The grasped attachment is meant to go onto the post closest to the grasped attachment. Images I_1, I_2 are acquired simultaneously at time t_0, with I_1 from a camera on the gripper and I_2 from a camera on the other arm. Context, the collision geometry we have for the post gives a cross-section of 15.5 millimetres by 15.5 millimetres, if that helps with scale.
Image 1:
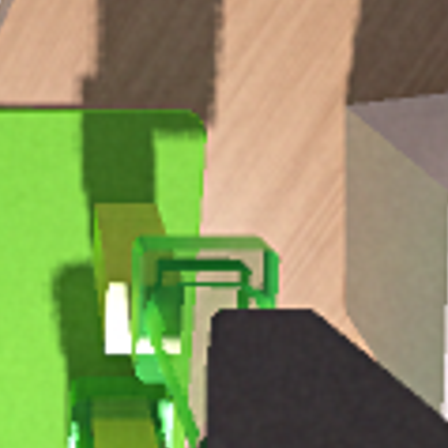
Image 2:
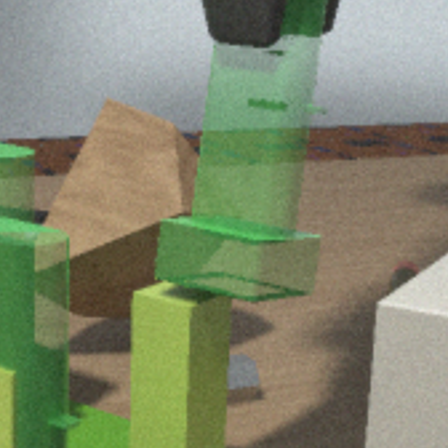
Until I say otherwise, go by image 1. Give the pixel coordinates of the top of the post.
(144, 319)
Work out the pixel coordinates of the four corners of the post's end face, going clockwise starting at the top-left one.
(108, 284), (184, 284), (180, 352), (106, 352)
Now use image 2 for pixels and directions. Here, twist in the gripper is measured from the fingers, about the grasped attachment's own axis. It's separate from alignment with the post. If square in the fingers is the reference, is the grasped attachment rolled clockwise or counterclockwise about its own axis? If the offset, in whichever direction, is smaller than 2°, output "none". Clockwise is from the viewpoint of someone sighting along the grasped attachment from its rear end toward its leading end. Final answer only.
none
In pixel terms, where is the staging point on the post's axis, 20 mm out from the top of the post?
(185, 202)
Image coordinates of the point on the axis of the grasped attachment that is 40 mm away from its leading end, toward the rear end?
(259, 102)
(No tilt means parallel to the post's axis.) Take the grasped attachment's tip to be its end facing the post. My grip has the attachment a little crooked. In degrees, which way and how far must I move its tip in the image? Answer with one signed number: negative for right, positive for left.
-5°
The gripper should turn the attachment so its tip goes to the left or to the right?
So the tip goes to the right.
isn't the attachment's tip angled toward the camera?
yes
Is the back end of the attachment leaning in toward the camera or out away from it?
away
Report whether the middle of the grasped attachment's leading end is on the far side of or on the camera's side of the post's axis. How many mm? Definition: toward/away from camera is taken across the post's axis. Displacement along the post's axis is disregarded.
camera's side, 1.1 mm
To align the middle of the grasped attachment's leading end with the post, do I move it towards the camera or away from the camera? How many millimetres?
away, 1.1 mm
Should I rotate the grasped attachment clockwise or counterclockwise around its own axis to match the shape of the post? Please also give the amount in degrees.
0°
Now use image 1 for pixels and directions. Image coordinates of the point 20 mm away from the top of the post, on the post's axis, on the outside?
(155, 364)
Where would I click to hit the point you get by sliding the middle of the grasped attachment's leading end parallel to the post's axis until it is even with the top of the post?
(194, 294)
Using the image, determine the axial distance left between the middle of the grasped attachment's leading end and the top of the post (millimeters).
2.1 mm
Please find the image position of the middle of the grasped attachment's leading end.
(196, 299)
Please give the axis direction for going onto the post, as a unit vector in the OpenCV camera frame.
[-0.01, -0.39, 0.92]
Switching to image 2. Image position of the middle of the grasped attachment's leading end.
(234, 286)
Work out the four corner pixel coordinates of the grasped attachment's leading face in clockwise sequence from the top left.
(150, 277), (219, 271), (316, 294), (252, 303)
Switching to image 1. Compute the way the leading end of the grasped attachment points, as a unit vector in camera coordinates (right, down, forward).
[-0.01, -0.25, 0.97]
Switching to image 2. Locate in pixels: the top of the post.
(182, 291)
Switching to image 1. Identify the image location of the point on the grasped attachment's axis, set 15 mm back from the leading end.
(208, 320)
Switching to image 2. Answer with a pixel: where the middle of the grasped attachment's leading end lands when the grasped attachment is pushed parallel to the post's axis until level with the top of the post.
(234, 295)
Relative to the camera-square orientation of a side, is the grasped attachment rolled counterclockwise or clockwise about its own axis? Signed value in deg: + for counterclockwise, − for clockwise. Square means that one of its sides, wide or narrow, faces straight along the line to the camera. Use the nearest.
-32
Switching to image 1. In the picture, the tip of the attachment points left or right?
left
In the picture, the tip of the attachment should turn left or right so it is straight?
right
